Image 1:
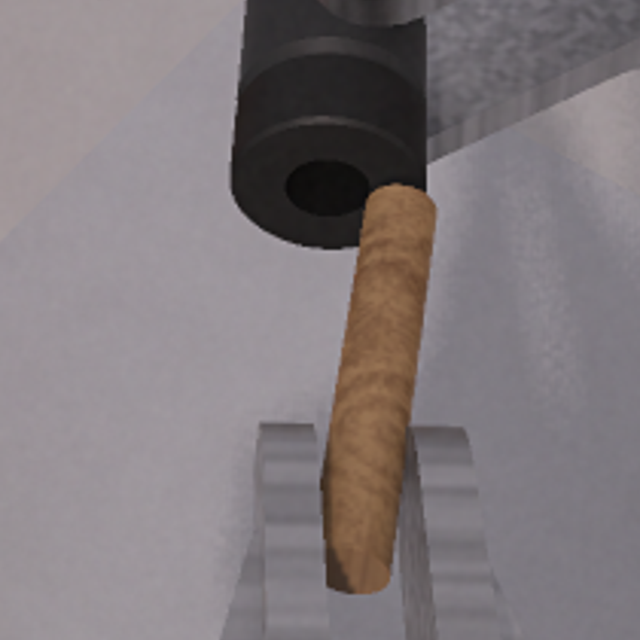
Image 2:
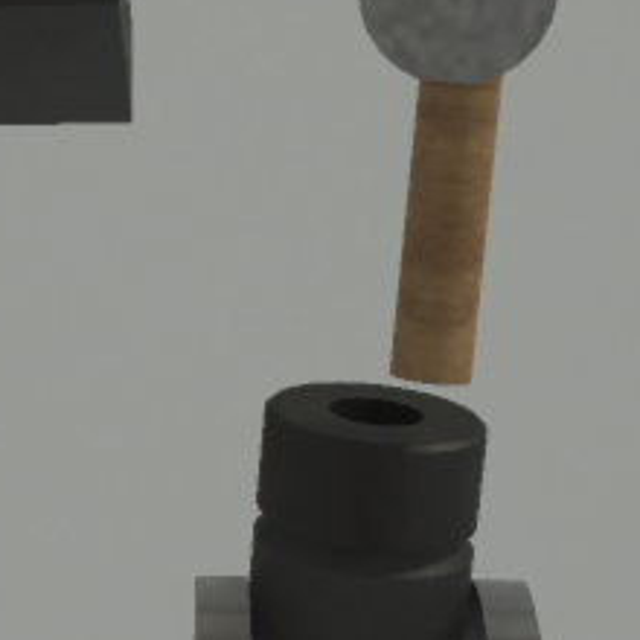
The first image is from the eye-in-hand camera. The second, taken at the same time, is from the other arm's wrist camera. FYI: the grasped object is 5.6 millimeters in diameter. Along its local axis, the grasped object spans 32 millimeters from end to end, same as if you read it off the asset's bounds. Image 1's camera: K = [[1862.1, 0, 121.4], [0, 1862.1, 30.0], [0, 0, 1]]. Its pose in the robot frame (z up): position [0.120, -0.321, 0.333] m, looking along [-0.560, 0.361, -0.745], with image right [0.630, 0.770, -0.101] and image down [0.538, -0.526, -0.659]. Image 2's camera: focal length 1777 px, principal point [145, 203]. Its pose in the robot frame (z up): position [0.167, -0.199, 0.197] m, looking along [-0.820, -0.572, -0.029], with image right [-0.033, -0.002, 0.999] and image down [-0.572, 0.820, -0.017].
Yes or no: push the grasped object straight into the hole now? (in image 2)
No. Tilt the grasped object's back end 6.0° towards the camera, pivoting on its leading end. Shift the grasped object 3 mm left and 6 mm away from the camera. Then push it straight in.
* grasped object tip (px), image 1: [401, 209]
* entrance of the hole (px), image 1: [327, 188]
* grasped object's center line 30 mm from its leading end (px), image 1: [352, 540]
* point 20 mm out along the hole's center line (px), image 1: [318, 390]
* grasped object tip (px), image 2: [430, 378]
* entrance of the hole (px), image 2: [376, 411]
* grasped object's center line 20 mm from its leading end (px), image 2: [459, 86]
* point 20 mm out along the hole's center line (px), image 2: [404, 138]
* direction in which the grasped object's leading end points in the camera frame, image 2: [-0.09, 0.99, 0.07]
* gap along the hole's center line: 4 mm
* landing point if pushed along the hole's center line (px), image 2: [423, 439]
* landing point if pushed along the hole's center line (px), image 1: [401, 168]
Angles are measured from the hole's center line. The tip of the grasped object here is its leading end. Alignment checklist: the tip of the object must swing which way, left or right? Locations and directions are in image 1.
left
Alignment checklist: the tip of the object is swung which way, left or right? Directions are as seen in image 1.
right
